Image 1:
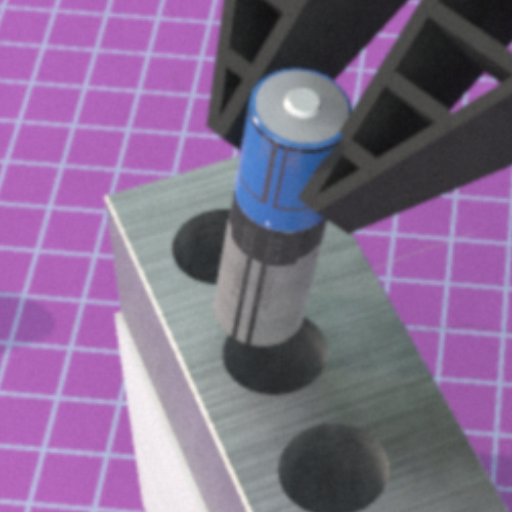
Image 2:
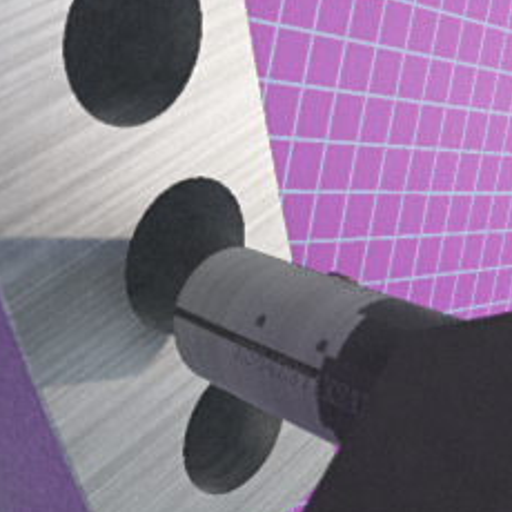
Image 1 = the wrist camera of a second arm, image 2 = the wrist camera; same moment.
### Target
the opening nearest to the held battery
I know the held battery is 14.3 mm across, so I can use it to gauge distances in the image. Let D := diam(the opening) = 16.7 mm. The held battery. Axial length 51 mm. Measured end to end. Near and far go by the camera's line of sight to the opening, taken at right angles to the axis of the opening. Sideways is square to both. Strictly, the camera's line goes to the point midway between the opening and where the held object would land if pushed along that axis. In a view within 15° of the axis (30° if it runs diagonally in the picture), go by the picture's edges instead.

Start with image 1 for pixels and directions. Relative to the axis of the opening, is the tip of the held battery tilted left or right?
Left
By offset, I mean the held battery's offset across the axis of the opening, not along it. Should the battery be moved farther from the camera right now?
No
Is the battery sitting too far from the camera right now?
Yes
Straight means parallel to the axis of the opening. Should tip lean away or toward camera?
toward
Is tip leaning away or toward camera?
away
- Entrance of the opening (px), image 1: (275, 352)
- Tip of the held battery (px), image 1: (258, 309)
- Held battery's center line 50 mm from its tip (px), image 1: (302, 106)
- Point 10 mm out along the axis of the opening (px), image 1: (273, 312)
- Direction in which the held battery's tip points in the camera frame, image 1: [-0.18, 0.61, 0.77]
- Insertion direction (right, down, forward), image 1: [-0.02, 0.68, 0.73]
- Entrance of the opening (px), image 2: (188, 256)
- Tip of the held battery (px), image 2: (229, 314)
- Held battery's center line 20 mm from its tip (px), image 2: (363, 370)
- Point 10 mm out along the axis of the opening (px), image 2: (259, 285)
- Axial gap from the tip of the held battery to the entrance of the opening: 4 mm
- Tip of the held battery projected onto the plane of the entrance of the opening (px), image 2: (202, 302)
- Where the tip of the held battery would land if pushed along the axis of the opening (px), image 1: (259, 325)
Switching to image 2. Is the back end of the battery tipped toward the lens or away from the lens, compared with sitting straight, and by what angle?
Toward the lens, 10°
